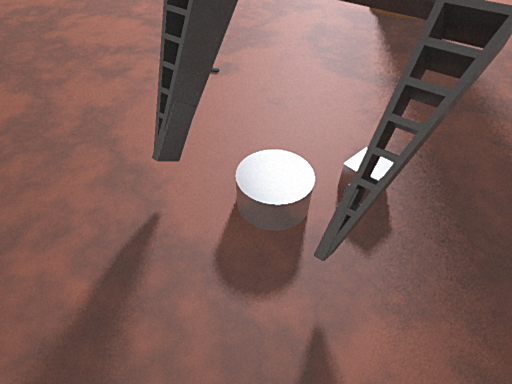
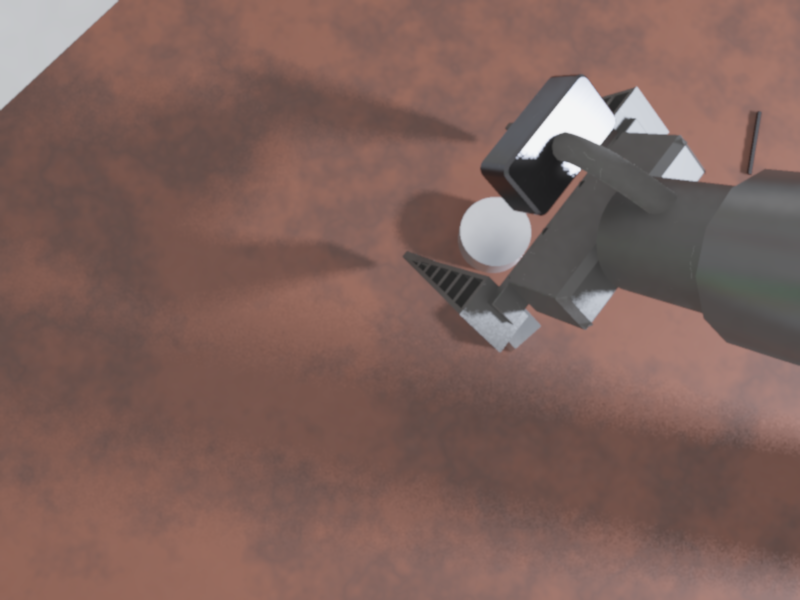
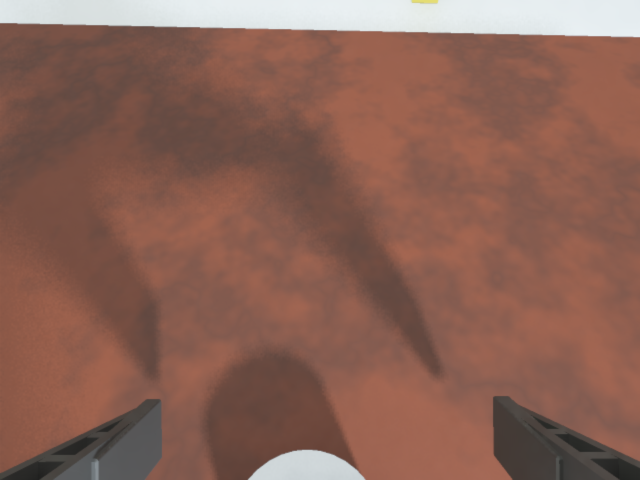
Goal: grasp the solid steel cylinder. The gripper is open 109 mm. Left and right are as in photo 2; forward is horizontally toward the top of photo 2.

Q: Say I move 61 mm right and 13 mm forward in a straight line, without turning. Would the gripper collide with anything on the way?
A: Yes
